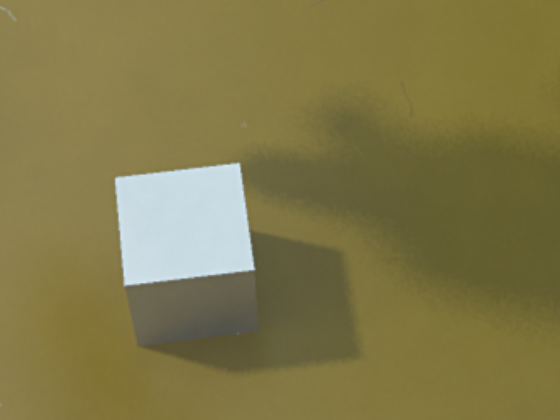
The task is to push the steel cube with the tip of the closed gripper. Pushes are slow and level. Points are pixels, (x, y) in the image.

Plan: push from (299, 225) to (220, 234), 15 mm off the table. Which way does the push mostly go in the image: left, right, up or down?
left

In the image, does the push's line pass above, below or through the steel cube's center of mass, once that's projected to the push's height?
Above it

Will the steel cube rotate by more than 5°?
Yes
